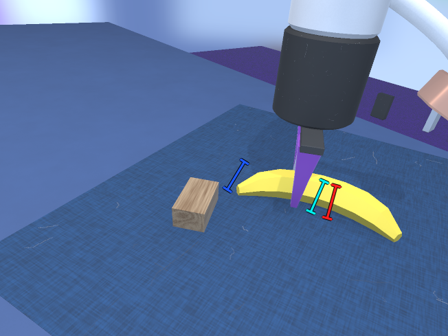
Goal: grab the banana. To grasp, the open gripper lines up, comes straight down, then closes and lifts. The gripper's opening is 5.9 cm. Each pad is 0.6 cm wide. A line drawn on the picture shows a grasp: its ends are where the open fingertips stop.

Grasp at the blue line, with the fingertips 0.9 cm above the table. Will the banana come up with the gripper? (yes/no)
no
